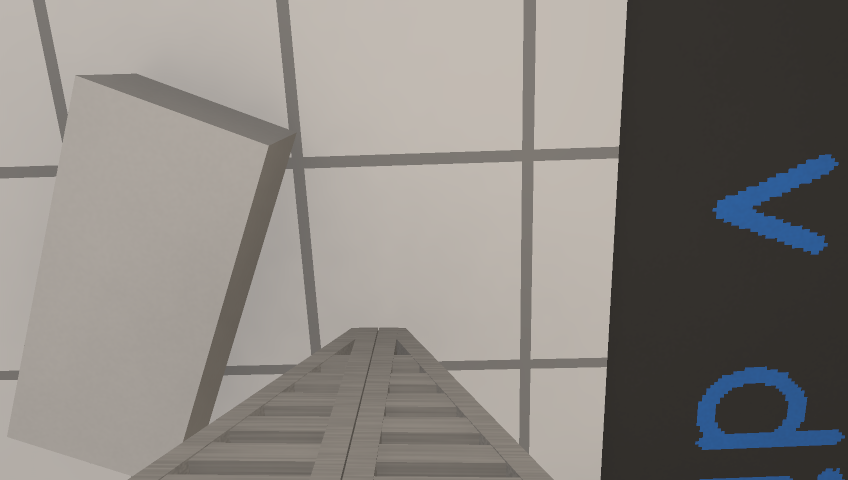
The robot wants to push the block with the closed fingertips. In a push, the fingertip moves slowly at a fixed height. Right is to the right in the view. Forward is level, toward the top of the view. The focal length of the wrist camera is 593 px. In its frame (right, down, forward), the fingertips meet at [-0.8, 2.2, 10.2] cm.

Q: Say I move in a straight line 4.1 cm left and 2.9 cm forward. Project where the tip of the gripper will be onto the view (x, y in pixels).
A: [122, 199]

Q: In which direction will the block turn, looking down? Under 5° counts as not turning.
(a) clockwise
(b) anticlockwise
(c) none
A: b
